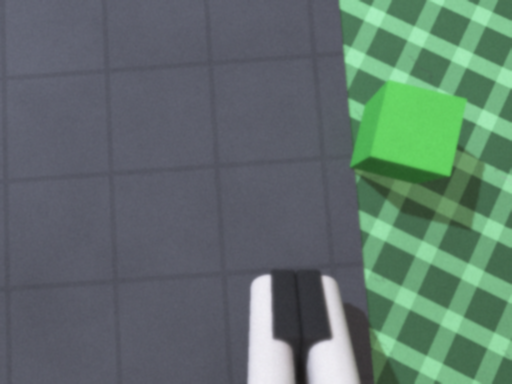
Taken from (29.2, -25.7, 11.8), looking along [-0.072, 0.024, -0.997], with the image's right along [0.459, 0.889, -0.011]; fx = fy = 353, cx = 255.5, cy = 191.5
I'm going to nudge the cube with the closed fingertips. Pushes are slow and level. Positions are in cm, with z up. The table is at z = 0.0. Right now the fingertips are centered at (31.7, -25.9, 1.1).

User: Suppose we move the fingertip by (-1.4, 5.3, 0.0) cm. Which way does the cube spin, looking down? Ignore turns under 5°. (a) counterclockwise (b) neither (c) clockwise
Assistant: a

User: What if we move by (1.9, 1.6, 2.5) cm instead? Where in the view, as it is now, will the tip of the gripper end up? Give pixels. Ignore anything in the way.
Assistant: (407, 365)

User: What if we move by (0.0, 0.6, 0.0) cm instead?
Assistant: (312, 286)
